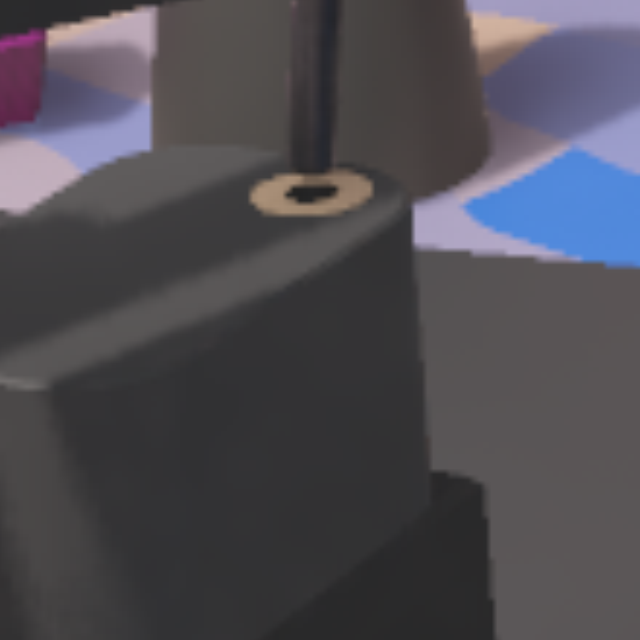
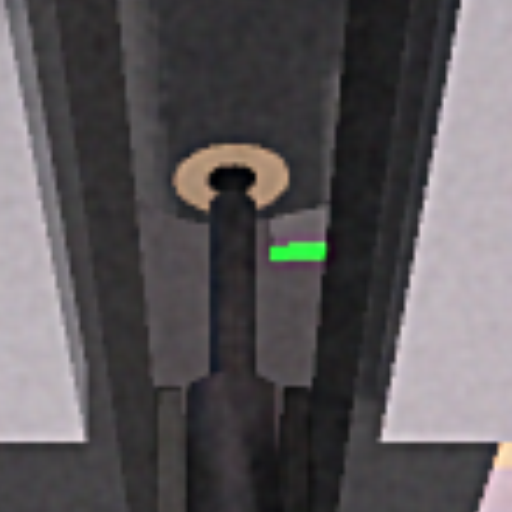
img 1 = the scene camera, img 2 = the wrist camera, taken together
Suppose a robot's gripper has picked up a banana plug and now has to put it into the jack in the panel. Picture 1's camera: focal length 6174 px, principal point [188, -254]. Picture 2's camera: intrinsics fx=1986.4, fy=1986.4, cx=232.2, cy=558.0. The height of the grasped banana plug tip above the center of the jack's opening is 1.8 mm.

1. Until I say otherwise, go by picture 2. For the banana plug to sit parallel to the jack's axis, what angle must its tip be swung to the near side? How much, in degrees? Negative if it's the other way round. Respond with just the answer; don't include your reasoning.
-6

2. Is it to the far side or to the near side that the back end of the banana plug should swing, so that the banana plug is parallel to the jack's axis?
Near side

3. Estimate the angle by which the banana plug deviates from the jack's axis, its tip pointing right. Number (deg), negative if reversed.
3

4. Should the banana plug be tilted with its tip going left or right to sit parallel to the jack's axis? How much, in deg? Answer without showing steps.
Left, 3 degrees

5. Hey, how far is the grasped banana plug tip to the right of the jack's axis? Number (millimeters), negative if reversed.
0
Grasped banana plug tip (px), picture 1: [310, 171]
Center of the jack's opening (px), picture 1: [312, 193]
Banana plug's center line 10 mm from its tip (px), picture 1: [315, 51]
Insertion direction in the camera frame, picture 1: [0.08, 0.95, 0.29]
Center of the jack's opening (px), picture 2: [231, 179]
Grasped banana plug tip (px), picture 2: [232, 196]
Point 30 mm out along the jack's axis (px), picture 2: [249, 490]
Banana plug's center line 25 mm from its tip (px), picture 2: [232, 470]
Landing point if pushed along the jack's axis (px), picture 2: [231, 179]
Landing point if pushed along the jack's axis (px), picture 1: [312, 193]
